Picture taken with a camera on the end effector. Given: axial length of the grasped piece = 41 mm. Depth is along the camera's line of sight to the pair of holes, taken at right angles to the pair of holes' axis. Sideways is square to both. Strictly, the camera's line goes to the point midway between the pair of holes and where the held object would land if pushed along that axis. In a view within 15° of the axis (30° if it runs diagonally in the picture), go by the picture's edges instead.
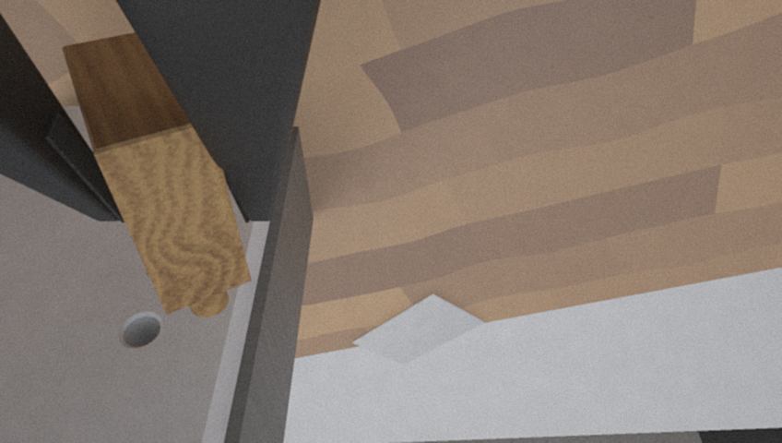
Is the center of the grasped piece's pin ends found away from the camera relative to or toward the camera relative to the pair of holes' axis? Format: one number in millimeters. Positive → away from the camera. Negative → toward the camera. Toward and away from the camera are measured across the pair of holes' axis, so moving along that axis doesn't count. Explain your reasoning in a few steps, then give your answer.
Tip at (197, 275), pair of holes at (153, 295)
Gap along the axis ≈ 11.0 mm
Pushed straight in, it lands at (212, 307)
Its miss has a component of 37.0 px toward the camera
Scale that way ≈ 3.72 px/mm
Offset = 37.0 / 3.72 = 9.9 mm
So: -9.9
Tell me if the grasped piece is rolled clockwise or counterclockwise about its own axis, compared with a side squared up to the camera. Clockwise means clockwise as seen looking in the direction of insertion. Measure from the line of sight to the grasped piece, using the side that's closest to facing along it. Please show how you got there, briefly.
Across its tip, its midline runs from (180, 282) to (214, 269)
Square to the camera, that would run from (180, 281) to (214, 269)
So it's rolled about 2° counterclockwise
So: counterclockwise
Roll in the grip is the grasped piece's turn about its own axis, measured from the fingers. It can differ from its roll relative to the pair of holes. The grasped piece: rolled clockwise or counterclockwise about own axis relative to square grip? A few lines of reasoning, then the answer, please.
Across its tip, its midline runs from (180, 282) to (214, 269)
Square in the fingers, that would run from (180, 275) to (214, 275)
So it's rolled about 31° counterclockwise
So: counterclockwise
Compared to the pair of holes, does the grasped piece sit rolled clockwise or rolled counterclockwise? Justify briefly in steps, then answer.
Across its tip, its midline runs from (180, 282) to (214, 269)
Matched to the pair of holes, that would run from (180, 275) to (214, 275)
So it's rolled about 31° counterclockwise
So: counterclockwise
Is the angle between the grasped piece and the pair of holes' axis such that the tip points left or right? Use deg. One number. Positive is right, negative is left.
-3
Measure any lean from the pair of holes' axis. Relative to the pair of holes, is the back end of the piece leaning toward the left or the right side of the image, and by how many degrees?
Toward the right side, 3 degrees
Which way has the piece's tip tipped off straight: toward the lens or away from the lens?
Toward the lens, by 5°.
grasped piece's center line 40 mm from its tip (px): (128, 83)
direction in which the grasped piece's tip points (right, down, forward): [0.00, 0.74, 0.67]
